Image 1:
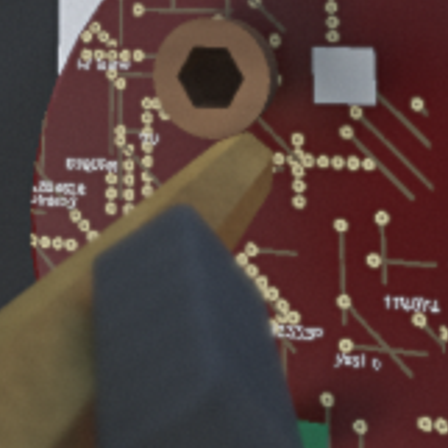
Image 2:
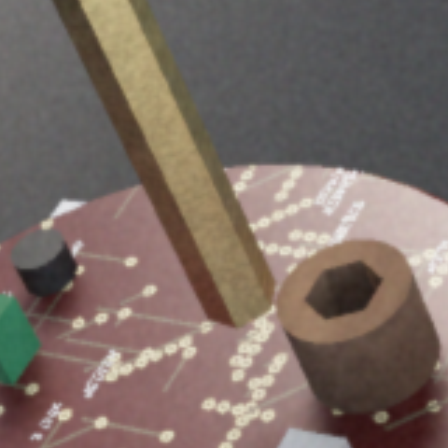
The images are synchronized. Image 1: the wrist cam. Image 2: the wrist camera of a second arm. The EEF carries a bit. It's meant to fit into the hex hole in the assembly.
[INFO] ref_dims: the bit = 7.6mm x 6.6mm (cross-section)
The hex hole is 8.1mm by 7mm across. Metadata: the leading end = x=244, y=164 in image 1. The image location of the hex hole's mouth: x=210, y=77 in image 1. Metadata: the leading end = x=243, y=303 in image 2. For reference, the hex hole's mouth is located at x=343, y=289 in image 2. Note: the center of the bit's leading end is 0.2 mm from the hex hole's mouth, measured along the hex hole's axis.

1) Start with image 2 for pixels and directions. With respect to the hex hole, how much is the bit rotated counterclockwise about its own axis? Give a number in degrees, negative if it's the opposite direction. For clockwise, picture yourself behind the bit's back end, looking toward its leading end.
22

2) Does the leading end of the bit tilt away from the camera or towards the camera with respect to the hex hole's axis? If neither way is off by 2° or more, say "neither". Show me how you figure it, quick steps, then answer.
Leading end at x=243, y=303
30 mm back along its center line: x=136, y=76
If it were straight, that would be at x=136, y=76
The difference has a component of 0.0 px towards the camera
At about 6.23 px/mm, that's 0.0 / 6.23 = 0.0 mm
Its back end leans asin(0.0 / 30) = 0° that way
=> neither

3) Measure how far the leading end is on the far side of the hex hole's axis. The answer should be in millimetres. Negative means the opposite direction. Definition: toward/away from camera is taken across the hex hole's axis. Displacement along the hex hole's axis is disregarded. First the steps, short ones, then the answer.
Leading end at x=243, y=303, hex hole at x=343, y=289
Gap along the axis ≈ 0.2 mm
Pushed straight in, it lands at x=244, y=305
Its miss has a component of 27.6 px away from the camera
Scale that way ≈ 6.77 px/mm
Offset = 27.6 / 6.77 = 4.1 mm
=> 4.1

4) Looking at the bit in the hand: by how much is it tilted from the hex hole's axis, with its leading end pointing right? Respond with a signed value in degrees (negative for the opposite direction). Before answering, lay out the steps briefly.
Leading end at x=243, y=303
30 mm back along its center line: x=136, y=76
If it were straight, that would be at x=136, y=76
The difference has a component of 0.0 px right
At about 11.05 px/mm, that's 0.0 / 11.05 = 0.0 mm
Its back end leans asin(0.0 / 30) = 0° that way
=> 0

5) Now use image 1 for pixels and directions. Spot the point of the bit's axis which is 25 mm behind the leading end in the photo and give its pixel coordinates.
x=207, y=205

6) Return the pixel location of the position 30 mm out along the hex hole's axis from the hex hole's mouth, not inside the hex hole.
x=153, y=97

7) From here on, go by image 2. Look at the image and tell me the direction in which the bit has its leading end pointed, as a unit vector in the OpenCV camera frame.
[0.31, 0.75, 0.58]

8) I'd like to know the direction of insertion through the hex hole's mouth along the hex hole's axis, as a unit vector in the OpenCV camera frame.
[0.31, 0.75, 0.58]

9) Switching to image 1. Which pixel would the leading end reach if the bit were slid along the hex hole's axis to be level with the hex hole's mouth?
x=244, y=164

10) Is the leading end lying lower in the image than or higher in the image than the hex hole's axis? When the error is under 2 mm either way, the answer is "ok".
Lower

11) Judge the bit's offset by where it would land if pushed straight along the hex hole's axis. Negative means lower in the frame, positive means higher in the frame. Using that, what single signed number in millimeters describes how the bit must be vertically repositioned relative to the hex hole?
+9.6 mm

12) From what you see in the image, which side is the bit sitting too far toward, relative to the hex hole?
The right

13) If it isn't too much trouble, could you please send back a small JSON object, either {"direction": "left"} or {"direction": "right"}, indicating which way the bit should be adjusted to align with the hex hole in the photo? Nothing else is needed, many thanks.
{"direction": "left"}
